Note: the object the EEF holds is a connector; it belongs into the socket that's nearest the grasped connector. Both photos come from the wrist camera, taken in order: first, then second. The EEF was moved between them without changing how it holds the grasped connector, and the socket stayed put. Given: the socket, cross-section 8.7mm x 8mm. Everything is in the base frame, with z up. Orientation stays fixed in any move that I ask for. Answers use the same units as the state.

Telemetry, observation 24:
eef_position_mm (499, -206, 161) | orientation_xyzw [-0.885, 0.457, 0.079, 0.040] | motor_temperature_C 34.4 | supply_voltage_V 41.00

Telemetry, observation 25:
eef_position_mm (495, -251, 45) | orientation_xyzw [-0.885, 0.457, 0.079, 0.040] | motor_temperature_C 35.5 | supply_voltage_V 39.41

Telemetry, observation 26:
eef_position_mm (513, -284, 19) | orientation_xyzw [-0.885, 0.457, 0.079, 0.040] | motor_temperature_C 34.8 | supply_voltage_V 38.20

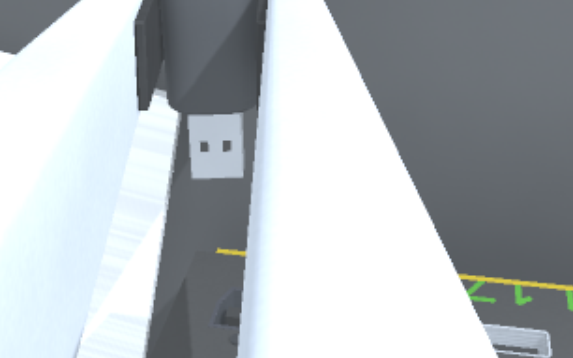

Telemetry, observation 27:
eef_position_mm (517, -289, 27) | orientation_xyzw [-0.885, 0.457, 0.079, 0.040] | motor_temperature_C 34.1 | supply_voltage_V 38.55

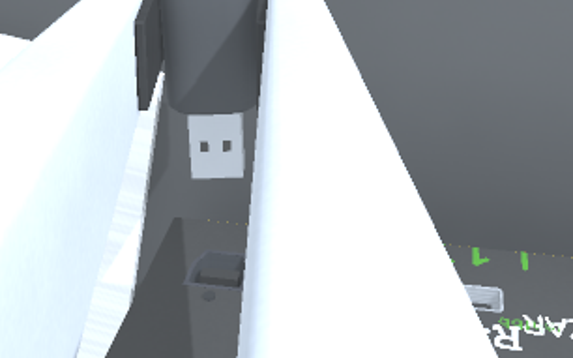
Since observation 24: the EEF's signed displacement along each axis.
(18, -83, -134)

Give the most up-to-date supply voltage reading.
38.55 V
